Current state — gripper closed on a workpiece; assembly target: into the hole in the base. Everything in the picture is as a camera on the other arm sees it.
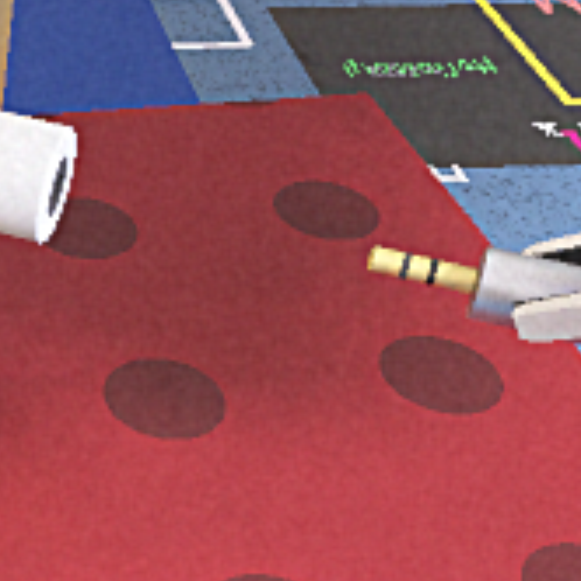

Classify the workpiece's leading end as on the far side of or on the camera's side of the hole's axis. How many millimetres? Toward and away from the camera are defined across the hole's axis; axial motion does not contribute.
Unclear from this view: somewhere between 10 mm to the camera's side and 2 mm to the far side. I'd look again from closer, or from another side.
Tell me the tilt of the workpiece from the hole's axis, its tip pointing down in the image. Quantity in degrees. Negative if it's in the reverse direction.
+1
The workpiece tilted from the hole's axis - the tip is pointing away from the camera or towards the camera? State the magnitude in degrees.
Hard to tell from this view: somewhere between 24° towards and 7° away. I'd look again from closer, or from another side.
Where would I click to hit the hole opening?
[58, 186]
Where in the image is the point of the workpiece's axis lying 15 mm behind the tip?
[485, 284]
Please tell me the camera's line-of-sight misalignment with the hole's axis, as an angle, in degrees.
80
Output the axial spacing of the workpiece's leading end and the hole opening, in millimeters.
45
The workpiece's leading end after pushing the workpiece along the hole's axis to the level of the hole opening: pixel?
[54, 180]
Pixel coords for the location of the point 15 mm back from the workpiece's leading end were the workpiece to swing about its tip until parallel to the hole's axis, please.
[484, 286]
